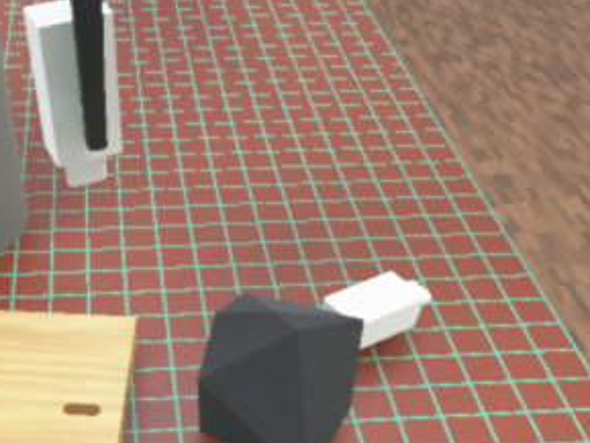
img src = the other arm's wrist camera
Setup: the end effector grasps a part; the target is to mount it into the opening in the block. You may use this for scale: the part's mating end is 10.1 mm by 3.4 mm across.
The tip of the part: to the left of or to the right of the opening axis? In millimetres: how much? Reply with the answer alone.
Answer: Right, 7.7 mm
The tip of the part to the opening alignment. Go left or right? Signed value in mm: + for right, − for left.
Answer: -7.7
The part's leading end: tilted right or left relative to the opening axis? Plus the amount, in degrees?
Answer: Right, 2°
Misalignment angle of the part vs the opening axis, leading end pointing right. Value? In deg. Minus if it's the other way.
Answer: 2
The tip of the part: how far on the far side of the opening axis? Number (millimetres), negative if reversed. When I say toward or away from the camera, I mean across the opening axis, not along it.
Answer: 26.6
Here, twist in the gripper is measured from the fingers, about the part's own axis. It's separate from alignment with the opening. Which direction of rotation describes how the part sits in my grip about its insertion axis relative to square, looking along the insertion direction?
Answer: Counterclockwise
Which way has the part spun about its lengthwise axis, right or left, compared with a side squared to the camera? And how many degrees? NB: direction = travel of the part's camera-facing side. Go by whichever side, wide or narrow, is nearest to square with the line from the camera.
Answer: Right, 15°
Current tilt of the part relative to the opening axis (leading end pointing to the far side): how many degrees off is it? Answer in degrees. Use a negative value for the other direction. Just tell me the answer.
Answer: 0
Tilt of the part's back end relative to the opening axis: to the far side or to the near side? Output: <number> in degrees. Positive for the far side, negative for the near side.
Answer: 0
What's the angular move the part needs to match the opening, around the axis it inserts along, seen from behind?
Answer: 27 degrees clockwise
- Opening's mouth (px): (81, 409)
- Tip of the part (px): (87, 180)
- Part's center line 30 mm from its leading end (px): (70, 39)
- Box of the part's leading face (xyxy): [68, 173, 105, 186]
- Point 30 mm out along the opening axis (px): (71, 324)
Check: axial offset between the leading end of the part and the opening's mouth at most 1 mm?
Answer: No
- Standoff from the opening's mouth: 52.1 mm
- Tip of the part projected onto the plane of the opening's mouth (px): (101, 346)
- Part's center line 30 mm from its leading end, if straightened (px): (75, 38)
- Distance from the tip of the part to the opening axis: 27.7 mm
